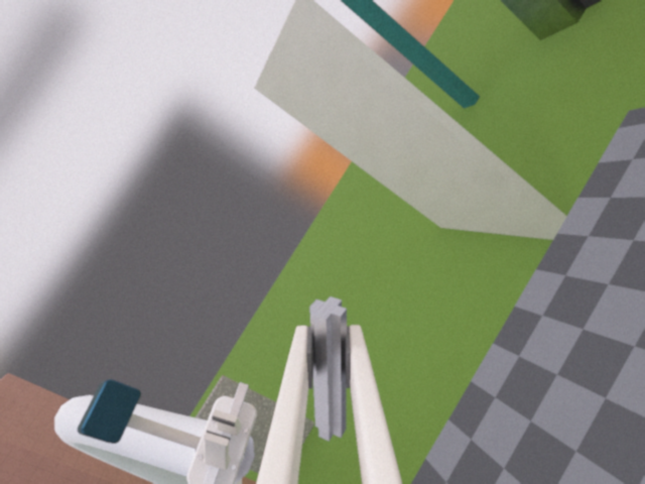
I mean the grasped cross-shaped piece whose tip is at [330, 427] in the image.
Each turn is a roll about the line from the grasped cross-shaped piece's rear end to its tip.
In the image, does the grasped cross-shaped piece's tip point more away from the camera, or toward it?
away

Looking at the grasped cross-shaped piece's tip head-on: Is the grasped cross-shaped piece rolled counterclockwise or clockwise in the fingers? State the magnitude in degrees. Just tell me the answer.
28° counterclockwise
